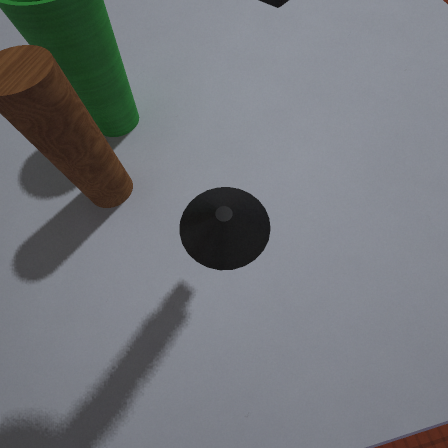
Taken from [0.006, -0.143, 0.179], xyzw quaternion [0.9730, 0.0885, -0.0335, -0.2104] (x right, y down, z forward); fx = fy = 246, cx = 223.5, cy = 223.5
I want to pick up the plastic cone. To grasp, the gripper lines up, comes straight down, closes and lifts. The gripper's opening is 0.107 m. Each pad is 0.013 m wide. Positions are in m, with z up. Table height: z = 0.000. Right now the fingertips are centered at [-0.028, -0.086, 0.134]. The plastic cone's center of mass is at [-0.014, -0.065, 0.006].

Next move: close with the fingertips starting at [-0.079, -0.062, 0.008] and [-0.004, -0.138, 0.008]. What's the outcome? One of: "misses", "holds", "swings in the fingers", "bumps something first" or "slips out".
bumps something first
